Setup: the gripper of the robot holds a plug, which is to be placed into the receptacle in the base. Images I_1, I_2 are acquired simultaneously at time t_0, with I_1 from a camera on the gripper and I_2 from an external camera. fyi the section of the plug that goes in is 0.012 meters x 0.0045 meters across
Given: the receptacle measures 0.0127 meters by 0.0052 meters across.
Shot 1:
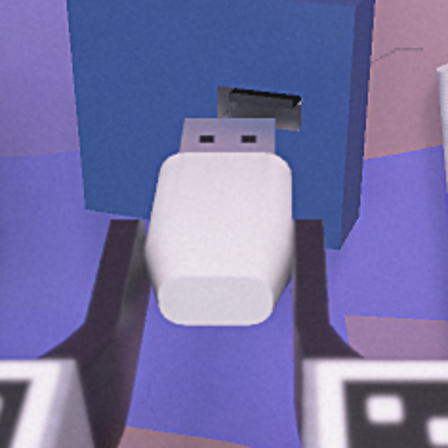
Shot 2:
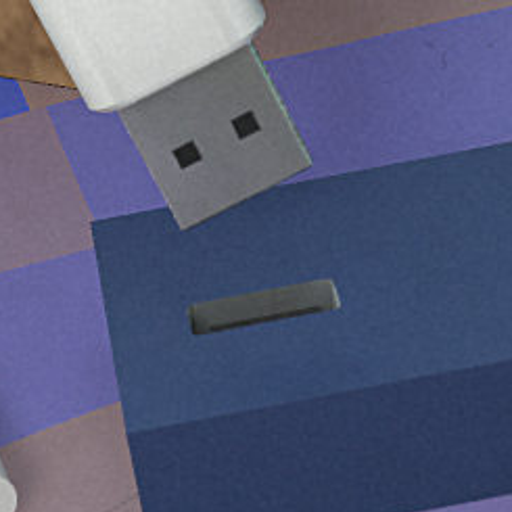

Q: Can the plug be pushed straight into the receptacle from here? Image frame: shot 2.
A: Not yet. Tilt the plug's back end 18° right and 11° toward the camera, pivoting on its tip. Then guide it straight in.

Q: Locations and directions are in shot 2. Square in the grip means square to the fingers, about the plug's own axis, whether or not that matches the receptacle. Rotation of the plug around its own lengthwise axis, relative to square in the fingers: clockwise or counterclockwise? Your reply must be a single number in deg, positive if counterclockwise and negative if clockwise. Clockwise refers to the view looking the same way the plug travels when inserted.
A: 0
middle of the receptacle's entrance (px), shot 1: (258, 108)
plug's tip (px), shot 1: (230, 131)
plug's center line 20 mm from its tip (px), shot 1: (222, 220)
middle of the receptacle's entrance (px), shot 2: (262, 306)
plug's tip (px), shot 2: (246, 192)
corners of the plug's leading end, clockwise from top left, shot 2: (180, 216), (309, 151), (314, 166), (182, 233)
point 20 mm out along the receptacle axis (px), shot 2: (228, 94)
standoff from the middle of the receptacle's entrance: 11.0 mm
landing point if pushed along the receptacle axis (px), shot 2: (265, 306)
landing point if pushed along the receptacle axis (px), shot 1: (257, 108)

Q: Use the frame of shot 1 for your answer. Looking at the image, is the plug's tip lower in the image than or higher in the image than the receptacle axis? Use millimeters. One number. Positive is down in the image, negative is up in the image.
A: -0.1
